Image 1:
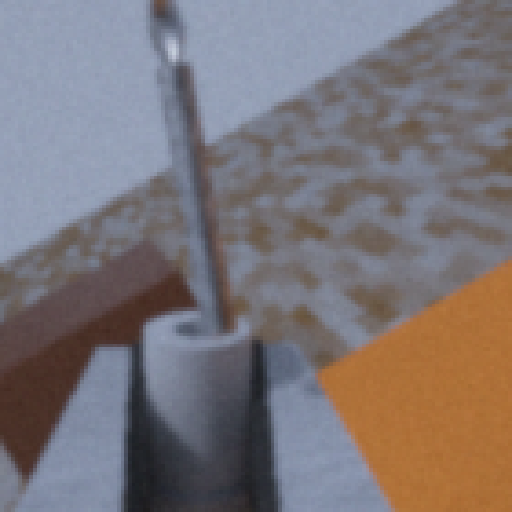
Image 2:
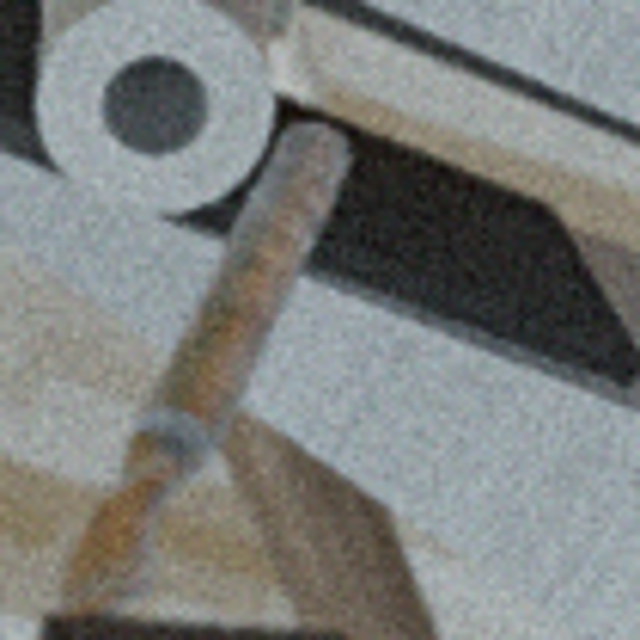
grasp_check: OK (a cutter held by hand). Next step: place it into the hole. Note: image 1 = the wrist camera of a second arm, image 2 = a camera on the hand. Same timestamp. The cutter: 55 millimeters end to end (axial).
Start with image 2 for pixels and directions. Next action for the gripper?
Swing the cutter's rear end 15 degrees right, pivoting on its leading end. Shift the cutter 6.7 mm left and 1.9 mm towards the camera. Then push it straight in.
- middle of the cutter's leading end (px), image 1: [221, 334]
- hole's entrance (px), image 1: [196, 329]
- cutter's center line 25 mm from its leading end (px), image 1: [171, 60]
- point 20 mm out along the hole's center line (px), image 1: [192, 124]
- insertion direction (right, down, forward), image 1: [0.03, 0.95, 0.30]
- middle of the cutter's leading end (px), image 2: [314, 152]
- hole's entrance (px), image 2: [155, 106]
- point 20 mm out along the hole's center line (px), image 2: [159, 325]
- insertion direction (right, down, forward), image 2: [0.03, -0.51, 0.86]
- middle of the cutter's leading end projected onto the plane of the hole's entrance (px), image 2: [312, 134]
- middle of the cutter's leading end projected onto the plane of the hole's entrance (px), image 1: [221, 354]
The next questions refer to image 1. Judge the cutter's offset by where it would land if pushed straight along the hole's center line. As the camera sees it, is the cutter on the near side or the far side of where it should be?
the near side
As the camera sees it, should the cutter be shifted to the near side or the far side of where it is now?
the far side
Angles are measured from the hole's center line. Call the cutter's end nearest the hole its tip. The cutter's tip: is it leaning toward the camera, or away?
toward
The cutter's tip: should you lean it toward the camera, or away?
away
